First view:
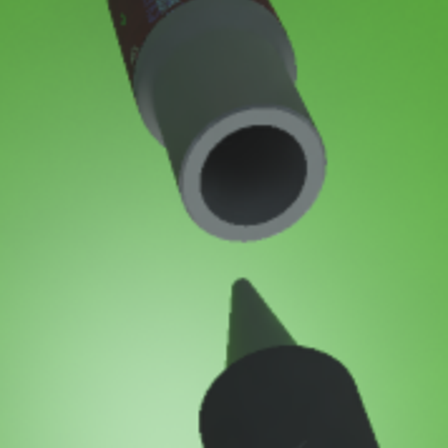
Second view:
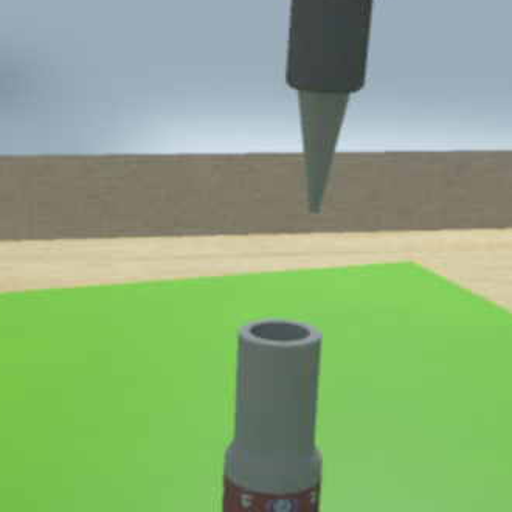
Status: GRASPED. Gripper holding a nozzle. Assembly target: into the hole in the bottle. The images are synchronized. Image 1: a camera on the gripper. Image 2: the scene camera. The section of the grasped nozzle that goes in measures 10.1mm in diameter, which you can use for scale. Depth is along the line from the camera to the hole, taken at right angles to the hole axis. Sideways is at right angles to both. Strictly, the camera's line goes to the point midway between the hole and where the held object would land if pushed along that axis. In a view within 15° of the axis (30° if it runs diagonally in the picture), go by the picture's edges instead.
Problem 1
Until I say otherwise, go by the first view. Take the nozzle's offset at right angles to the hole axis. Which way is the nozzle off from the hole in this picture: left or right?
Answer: left

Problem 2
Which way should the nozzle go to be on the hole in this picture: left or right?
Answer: right
